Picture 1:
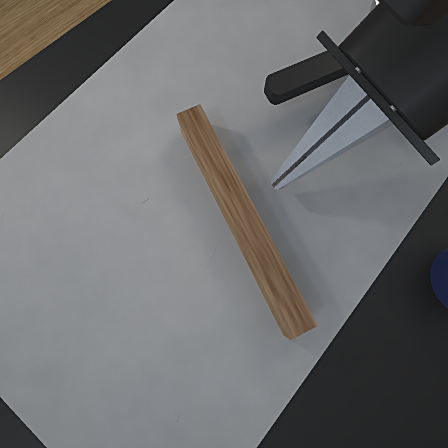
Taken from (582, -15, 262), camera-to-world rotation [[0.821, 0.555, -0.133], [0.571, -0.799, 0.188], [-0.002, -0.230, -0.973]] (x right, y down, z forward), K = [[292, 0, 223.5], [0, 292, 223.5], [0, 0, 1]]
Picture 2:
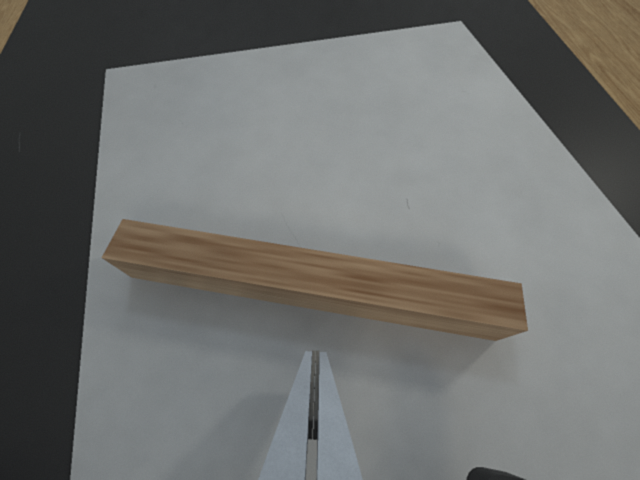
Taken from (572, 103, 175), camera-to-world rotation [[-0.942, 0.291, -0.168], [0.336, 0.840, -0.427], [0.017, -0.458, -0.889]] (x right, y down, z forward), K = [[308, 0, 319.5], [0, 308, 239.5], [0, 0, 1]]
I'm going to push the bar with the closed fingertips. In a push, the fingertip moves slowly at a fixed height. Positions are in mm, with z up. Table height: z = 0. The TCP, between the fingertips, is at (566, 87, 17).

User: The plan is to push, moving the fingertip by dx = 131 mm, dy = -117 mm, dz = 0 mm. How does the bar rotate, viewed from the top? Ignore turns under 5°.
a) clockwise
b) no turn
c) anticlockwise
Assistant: b

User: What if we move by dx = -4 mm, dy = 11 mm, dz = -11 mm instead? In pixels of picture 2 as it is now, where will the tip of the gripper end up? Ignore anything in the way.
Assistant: (331, 380)

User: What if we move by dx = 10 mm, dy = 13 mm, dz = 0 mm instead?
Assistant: (304, 395)
